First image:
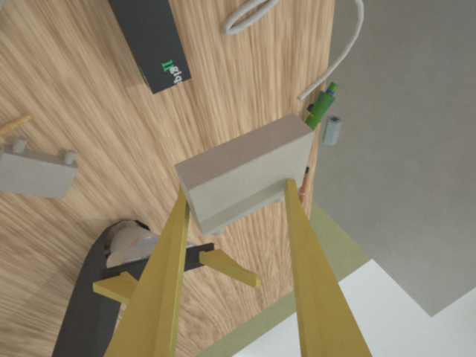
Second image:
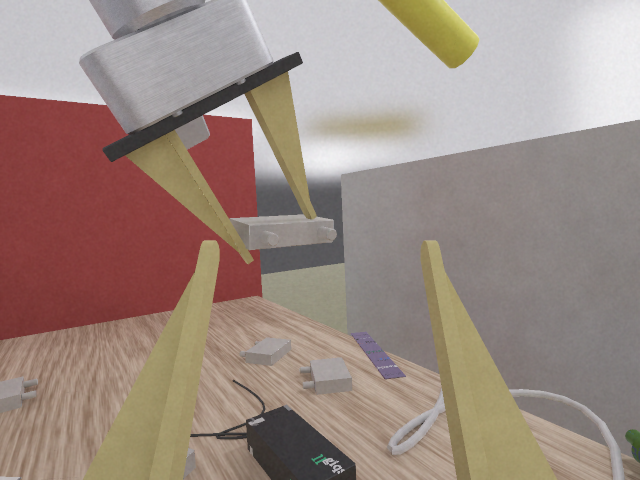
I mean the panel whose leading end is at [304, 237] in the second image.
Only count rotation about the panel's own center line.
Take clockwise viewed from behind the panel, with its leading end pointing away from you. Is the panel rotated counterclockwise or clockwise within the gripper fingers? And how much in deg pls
30 deg counterclockwise
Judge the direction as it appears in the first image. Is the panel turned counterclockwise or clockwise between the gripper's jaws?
Counterclockwise
